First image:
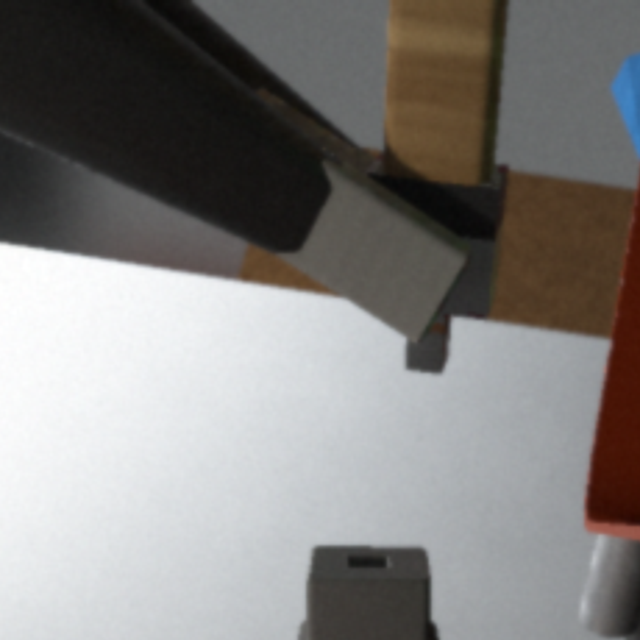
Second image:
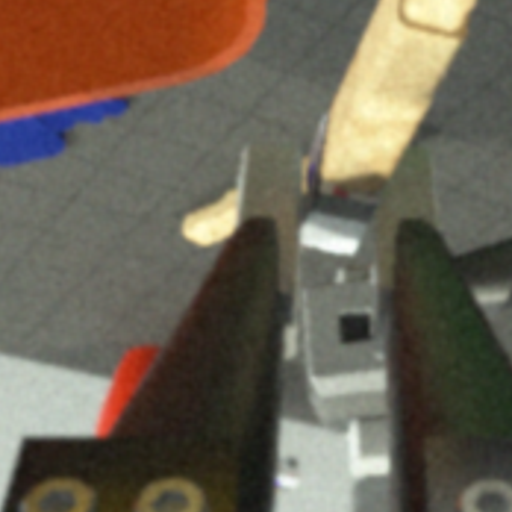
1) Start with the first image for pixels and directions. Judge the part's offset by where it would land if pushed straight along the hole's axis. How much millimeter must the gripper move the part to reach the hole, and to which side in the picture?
6.3 mm to the left
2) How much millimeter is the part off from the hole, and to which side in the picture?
6.3 mm to the right
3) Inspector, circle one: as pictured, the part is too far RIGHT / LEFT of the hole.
Right
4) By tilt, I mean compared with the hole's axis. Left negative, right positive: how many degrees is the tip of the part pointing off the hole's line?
-2°
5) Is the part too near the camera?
No
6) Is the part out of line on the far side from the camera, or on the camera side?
On the far side from the camera, 2.0 mm.
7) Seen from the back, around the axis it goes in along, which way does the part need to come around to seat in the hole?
Counterclockwise
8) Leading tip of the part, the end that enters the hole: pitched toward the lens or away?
Away
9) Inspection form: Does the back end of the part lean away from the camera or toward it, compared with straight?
The back end leans 20° toward the camera.
